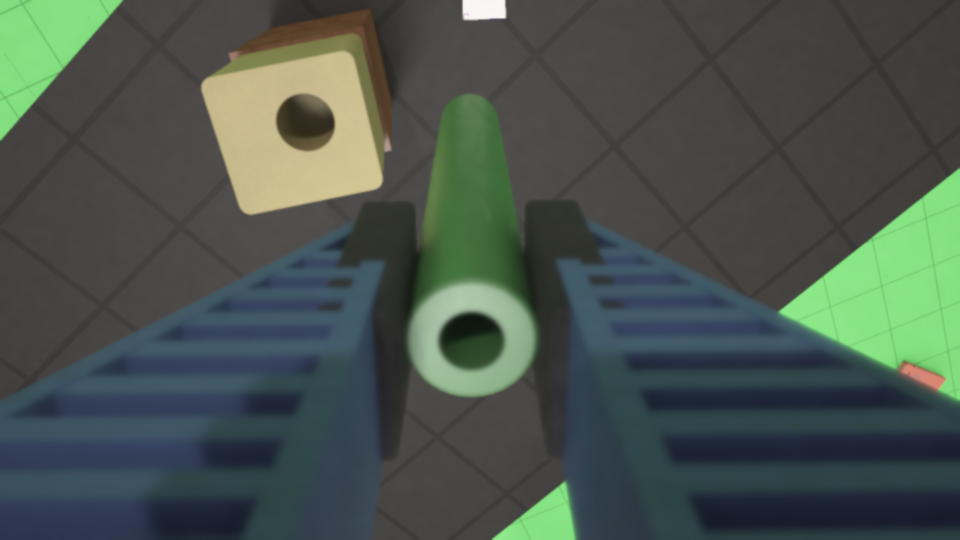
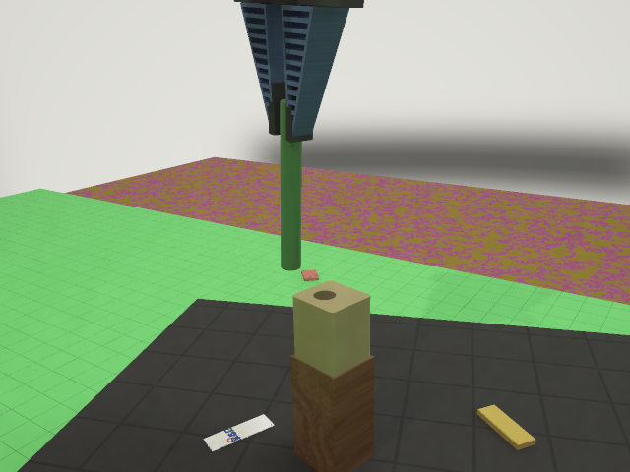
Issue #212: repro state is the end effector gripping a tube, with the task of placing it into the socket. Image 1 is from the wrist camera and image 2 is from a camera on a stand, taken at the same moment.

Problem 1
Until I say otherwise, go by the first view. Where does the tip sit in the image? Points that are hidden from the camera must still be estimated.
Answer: [469, 123]

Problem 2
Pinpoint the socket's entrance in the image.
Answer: [305, 122]

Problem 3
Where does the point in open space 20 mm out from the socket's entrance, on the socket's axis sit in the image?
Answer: [296, 139]

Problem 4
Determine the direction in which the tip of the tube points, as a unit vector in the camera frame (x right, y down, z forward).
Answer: [-0.01, -0.38, 0.92]

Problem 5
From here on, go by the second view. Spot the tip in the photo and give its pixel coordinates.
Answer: [290, 266]

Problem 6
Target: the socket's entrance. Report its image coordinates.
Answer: [324, 295]

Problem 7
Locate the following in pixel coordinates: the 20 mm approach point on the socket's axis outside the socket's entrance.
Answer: [324, 268]

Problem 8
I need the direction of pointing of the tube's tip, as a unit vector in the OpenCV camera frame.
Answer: [-0.02, 0.92, 0.39]

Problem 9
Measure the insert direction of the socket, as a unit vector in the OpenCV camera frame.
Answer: [0.02, 0.95, 0.31]

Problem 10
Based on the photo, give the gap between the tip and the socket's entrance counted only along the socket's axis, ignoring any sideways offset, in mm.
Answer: 8 mm

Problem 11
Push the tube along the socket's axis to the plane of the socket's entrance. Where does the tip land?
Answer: [291, 276]

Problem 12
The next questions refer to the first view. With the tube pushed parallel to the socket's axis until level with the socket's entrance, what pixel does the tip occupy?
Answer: [466, 117]

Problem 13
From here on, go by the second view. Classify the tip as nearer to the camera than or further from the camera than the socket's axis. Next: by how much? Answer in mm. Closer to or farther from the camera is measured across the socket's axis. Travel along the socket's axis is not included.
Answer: Further, 37 mm

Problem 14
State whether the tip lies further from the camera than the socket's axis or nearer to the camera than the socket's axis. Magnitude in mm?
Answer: Further, 37 mm

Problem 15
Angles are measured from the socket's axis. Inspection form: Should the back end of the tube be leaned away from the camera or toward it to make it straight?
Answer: The back end should be leaned 4.6° away from the camera.

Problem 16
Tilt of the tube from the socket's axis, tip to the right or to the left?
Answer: Left

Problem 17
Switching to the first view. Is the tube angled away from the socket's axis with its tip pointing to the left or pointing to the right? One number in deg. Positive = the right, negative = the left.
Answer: +5.2

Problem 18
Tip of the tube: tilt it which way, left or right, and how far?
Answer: 5.2° to the left
